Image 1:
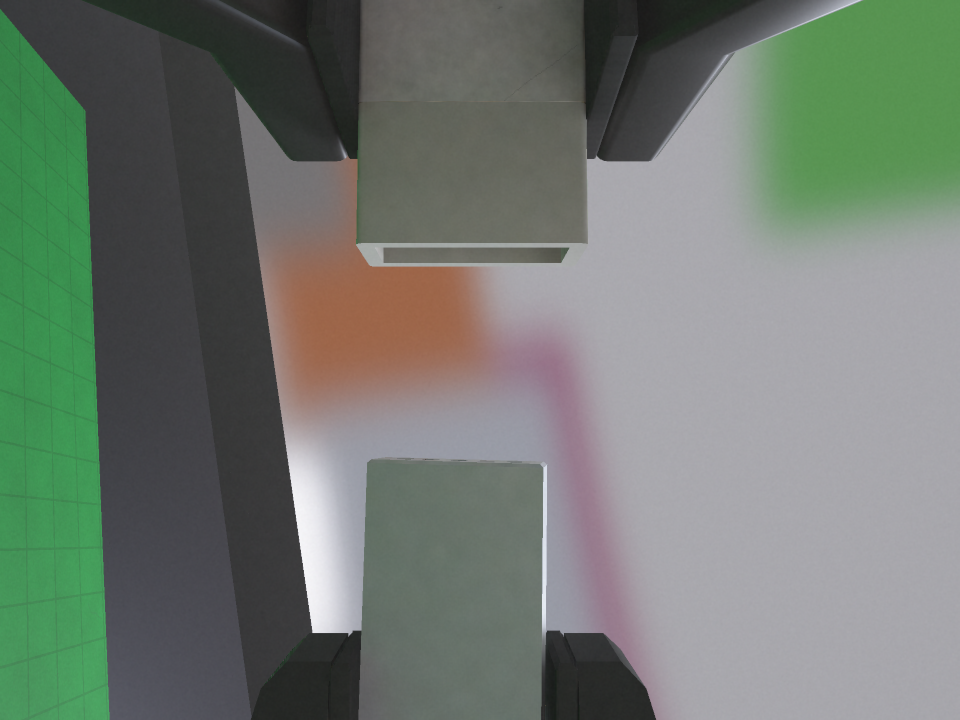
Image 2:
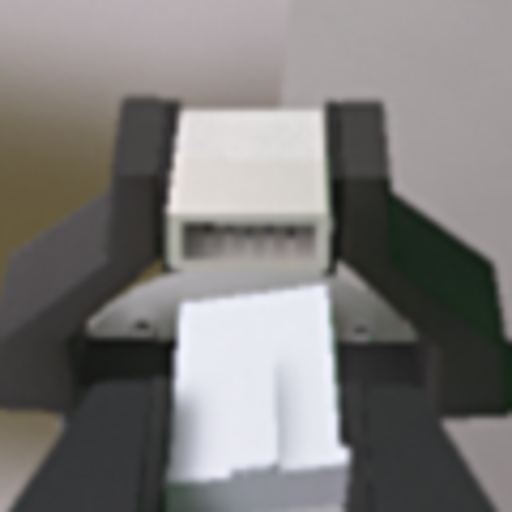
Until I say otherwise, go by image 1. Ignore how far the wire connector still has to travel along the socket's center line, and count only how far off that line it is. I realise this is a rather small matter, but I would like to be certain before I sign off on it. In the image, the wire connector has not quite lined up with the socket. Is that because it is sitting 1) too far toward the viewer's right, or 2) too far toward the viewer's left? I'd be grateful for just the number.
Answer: 2
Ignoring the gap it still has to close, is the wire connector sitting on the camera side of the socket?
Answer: No
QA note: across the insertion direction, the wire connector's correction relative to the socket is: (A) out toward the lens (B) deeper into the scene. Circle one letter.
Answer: A
